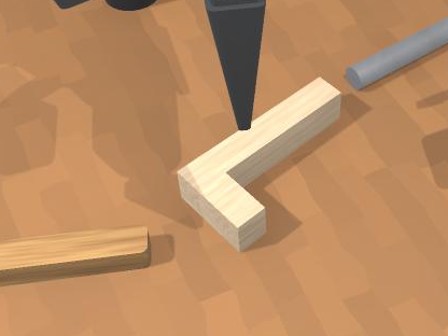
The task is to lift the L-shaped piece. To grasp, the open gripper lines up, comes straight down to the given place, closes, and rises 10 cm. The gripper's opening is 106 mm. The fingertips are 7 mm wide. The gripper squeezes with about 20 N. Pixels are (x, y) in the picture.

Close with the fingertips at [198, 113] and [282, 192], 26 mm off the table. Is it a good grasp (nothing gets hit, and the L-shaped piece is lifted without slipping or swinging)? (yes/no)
yes
